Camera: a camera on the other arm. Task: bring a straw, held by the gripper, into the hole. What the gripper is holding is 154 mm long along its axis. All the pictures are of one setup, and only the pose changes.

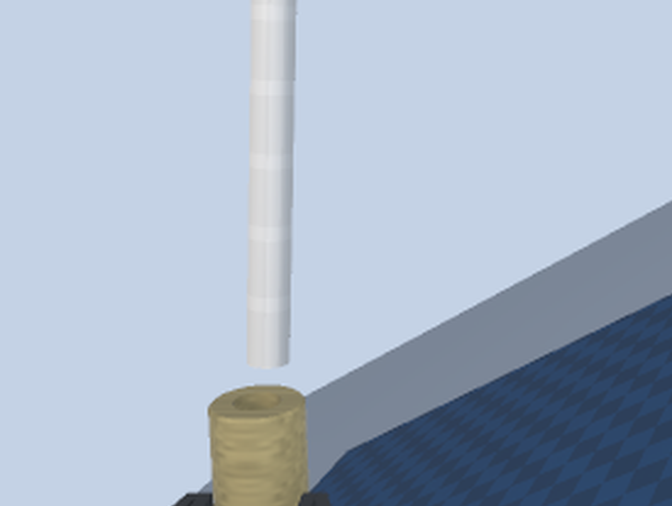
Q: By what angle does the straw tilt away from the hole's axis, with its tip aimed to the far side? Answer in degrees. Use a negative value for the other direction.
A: -1
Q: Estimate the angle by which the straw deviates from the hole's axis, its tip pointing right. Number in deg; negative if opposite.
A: -3
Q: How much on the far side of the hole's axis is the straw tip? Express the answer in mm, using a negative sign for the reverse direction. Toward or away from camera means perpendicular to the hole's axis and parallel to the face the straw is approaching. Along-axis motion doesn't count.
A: -2
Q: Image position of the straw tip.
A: (268, 361)
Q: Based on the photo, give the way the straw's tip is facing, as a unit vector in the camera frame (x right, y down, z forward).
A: [-0.05, 0.99, 0.15]
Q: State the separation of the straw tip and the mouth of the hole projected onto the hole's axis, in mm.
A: 6 mm

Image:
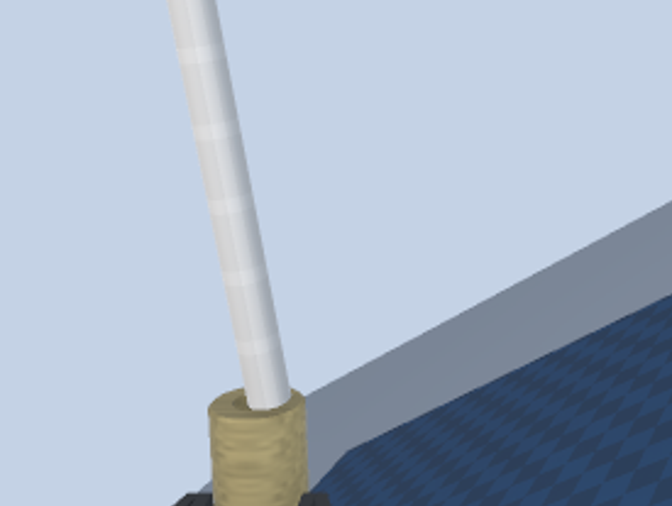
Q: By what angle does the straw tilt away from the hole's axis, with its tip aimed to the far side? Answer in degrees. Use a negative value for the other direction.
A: +2
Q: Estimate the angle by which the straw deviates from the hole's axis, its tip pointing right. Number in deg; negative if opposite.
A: +8
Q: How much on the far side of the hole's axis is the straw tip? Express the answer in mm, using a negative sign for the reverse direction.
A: -5
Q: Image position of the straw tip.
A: (269, 399)
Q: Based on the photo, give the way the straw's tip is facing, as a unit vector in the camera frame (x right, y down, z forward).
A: [0.12, 0.96, 0.24]
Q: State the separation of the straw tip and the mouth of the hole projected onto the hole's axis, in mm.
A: 2 mm

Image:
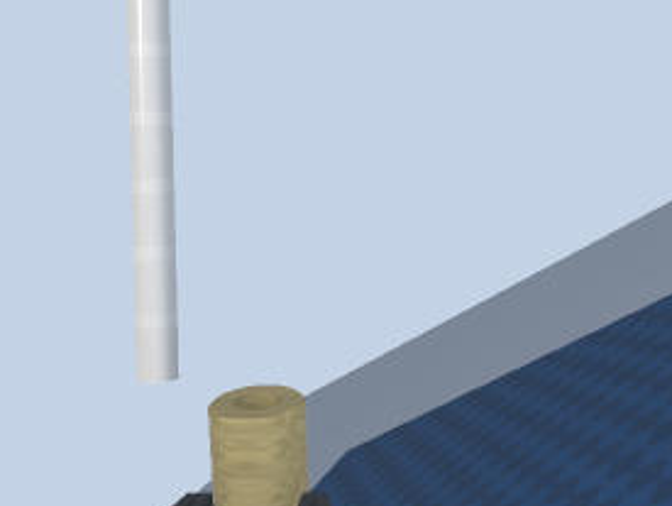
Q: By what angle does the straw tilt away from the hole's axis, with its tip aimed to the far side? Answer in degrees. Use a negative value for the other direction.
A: -8
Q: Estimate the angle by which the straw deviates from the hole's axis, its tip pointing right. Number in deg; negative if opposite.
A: -2
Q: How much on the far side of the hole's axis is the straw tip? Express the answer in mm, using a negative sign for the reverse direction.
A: +10
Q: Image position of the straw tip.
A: (158, 378)
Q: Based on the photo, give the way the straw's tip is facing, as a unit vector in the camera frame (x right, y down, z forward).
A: [0.01, 1.00, 0.03]
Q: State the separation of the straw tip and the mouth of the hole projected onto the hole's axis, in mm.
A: 1 mm

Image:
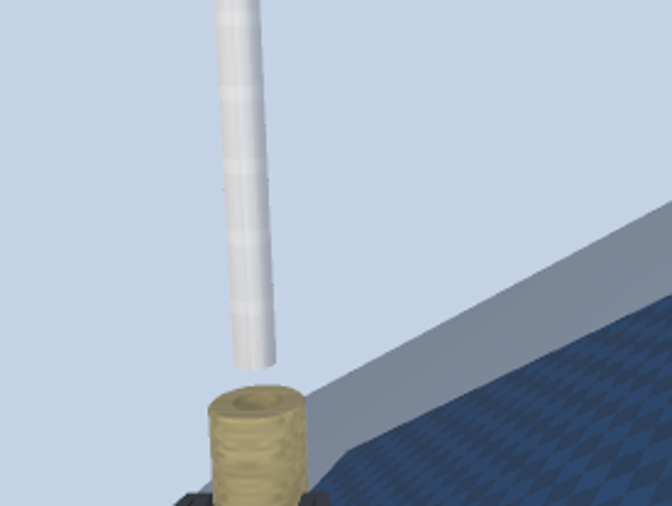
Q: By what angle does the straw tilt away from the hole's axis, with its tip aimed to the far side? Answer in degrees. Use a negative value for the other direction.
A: 0
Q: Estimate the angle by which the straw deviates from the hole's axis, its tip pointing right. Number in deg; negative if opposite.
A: 0
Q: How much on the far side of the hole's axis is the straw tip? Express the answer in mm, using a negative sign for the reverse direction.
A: 0
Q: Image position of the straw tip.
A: (255, 362)
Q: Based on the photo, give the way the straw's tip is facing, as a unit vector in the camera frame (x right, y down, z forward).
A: [0.00, 0.98, 0.18]
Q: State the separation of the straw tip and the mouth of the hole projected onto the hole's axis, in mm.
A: 5 mm

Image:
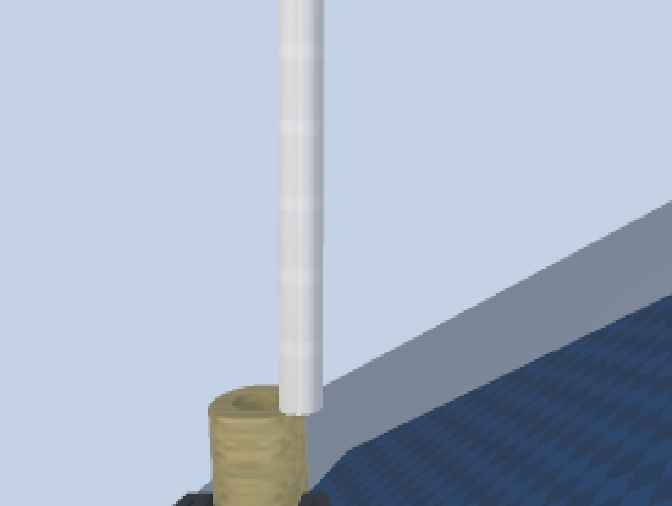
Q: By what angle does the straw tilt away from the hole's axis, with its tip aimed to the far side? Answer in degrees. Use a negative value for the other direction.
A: -1
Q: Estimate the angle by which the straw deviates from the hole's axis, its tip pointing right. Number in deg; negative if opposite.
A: -2
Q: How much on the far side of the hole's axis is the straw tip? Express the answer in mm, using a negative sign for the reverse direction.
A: -8
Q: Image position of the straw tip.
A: (300, 406)
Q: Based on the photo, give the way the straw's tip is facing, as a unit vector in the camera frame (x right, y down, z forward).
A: [-0.03, 0.99, 0.16]
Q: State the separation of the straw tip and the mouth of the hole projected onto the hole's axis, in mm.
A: 2 mm

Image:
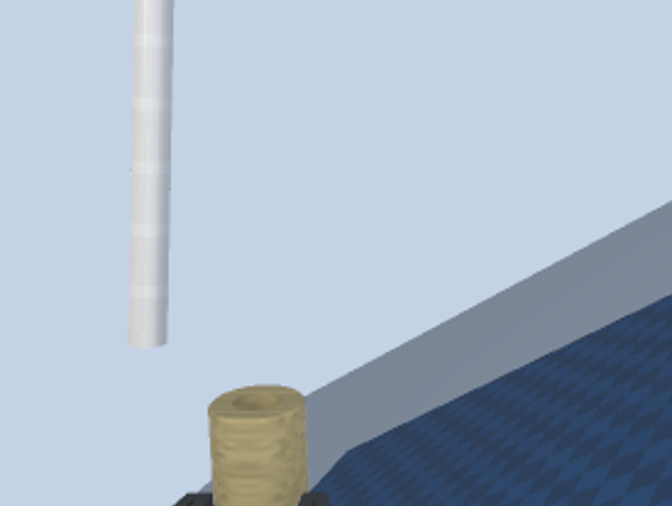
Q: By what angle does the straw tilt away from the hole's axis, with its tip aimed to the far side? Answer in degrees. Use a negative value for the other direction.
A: -4
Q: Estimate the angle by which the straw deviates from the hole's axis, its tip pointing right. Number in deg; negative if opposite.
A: -4
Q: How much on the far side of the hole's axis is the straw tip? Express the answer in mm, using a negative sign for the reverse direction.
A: +25
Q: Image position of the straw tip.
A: (148, 343)
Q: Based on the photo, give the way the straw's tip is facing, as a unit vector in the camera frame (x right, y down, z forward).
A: [-0.05, 0.99, 0.09]
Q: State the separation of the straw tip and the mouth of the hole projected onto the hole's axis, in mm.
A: 1 mm

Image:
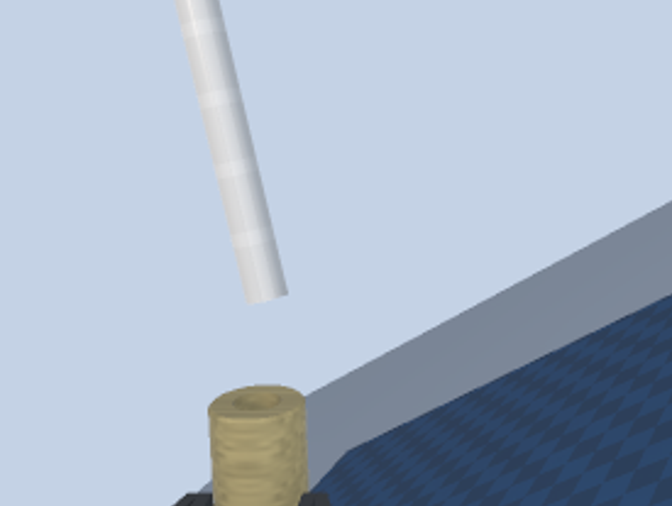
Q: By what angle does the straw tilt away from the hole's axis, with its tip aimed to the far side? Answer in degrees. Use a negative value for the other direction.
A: -10
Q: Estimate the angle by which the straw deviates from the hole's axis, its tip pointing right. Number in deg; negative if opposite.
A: +10
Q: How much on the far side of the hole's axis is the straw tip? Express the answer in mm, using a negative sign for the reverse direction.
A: +1
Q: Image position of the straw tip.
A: (267, 298)
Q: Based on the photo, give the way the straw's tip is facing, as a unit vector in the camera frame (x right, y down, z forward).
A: [0.21, 0.97, 0.06]
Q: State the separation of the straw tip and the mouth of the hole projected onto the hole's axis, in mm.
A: 14 mm
